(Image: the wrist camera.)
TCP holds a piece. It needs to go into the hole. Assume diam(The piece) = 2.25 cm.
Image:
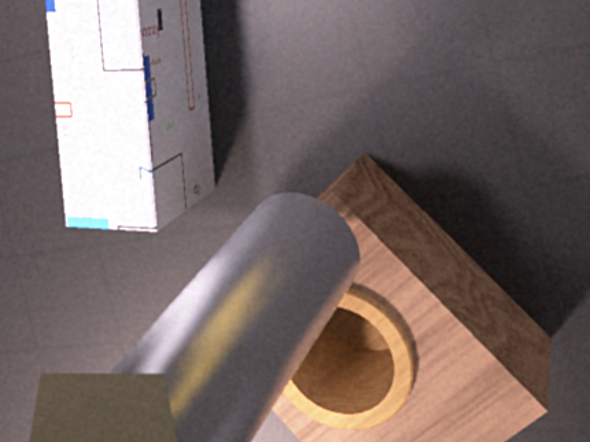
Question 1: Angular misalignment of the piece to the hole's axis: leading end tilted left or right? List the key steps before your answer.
Leading end at (303, 245)
50 mm back along its center line: (179, 408)
If it were straight, that would be at (214, 349)
The difference has a component of 39.7 px left
At about 6.45 px/mm, that's 39.7 / 6.45 = 6.2 mm
Its rear end leans asin(6.2 / 50) = 7° that way, so its leading end points right
Final answer: Right
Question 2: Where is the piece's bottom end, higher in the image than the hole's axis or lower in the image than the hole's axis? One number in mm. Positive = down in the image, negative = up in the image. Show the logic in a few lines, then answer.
Leading end at (303, 245), hole at (336, 360)
Gap along the axis ≈ 14.5 mm
Pushed straight in, it lands at (321, 223)
Its miss has a component of 133.2 px up in the image
Scale that way ≈ 4.6 px/mm
Offset = 133.2 / 4.6 = 29.0 mm
Final answer: -29.0
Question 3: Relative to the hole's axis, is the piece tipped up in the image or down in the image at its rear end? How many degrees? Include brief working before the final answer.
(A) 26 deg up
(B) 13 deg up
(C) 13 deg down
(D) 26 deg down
Leading end at (303, 245)
50 mm back along its center line: (179, 408)
If it were straight, that would be at (214, 349)
The difference has a component of 73.0 px down in the image
At about 6.36 px/mm, that's 73.0 / 6.36 = 11.5 mm
Its rear end leans asin(11.5 / 50) = 13° that way, so its leading end points up in the image
Final answer: C
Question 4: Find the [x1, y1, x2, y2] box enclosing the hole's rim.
[282, 305, 394, 414]
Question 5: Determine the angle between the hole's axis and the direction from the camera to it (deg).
28 deg
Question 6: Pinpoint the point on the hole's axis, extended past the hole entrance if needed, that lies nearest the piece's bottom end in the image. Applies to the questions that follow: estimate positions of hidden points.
(320, 391)
